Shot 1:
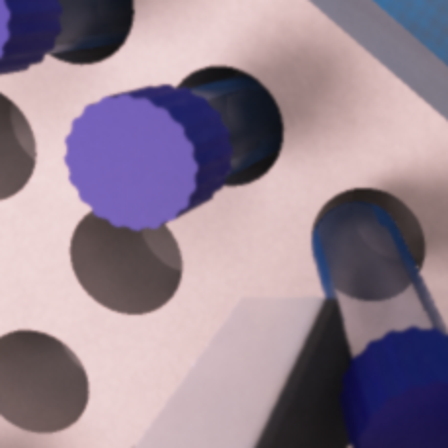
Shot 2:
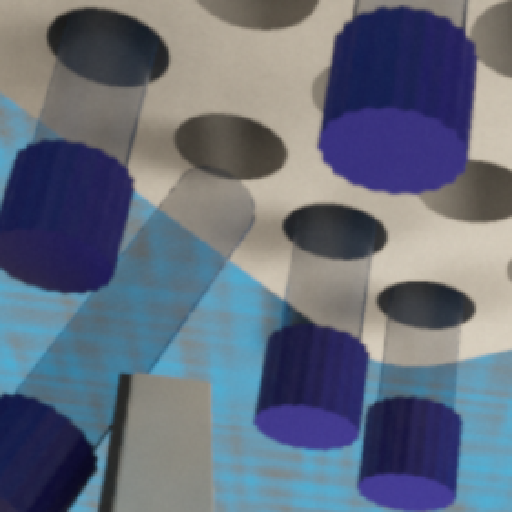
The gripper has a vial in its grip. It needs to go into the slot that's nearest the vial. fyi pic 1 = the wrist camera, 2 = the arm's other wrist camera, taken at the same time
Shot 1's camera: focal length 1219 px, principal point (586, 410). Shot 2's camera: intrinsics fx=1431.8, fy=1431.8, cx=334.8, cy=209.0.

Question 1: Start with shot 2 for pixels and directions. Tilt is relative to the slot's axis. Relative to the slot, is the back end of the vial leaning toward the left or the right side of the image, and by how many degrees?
Toward the left side, 19 degrees
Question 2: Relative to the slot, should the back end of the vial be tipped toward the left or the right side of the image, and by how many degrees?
Toward the right side, 19 degrees
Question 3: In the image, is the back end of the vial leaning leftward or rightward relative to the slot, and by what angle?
Leftward, 19°
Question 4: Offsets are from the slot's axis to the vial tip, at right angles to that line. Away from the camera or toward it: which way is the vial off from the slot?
away
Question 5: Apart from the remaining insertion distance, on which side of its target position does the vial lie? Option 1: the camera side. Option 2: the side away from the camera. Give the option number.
2
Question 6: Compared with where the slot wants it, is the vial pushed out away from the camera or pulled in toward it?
Pushed out
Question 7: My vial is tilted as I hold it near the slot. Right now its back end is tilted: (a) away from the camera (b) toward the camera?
b
